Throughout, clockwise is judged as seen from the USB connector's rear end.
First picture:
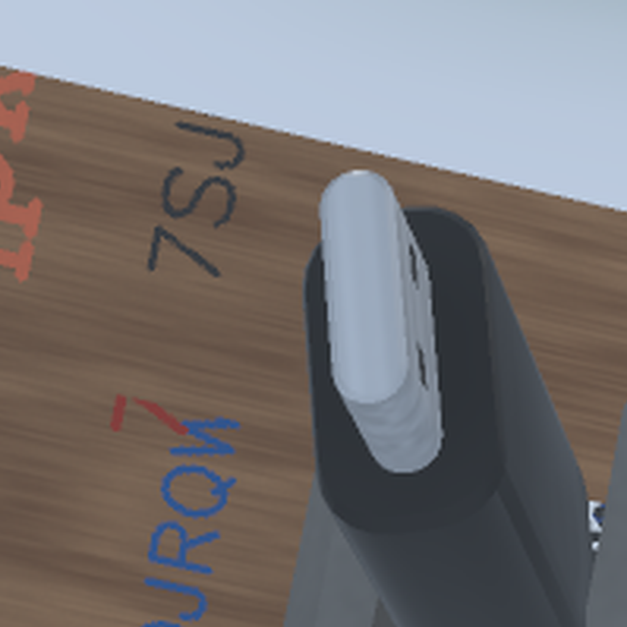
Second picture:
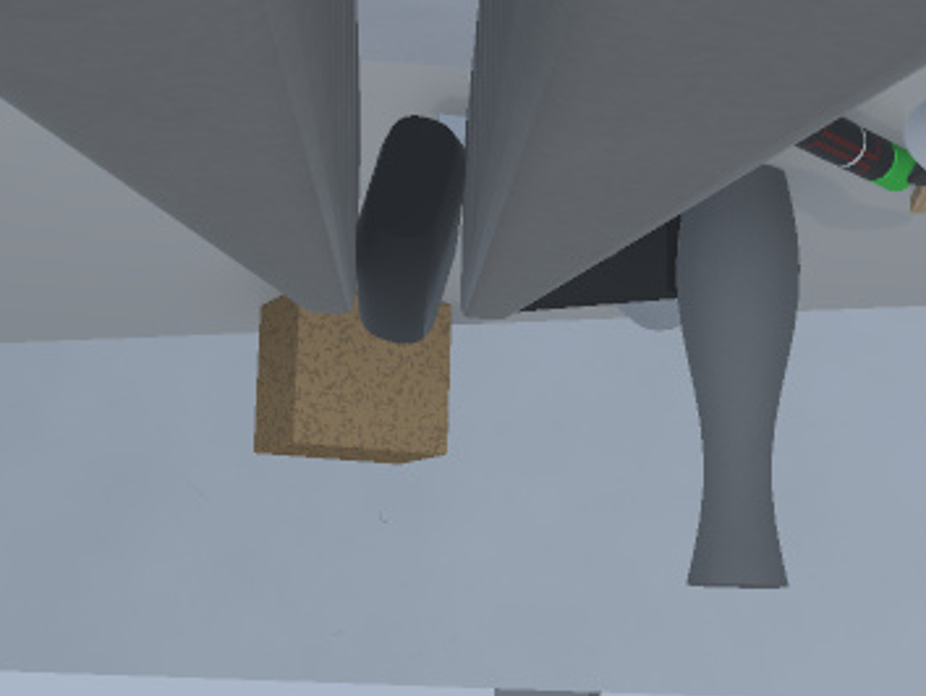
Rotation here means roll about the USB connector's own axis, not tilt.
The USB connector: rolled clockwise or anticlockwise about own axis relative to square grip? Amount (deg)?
clockwise, 15°
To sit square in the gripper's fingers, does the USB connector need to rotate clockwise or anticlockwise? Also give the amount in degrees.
anticlockwise, 15°
